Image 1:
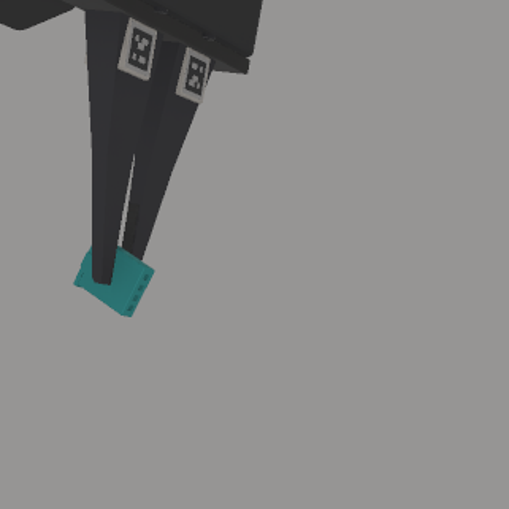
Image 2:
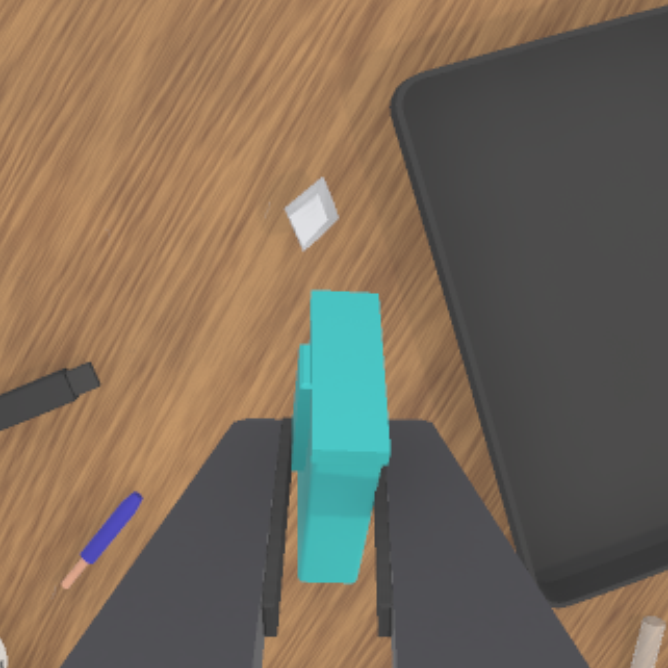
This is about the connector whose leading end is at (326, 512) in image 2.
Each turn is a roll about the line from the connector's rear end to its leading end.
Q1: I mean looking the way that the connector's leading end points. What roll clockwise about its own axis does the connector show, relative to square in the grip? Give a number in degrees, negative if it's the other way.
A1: -2

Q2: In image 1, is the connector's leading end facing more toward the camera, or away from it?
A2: Toward

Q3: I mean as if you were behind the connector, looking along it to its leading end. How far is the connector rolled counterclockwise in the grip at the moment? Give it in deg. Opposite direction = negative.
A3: 2
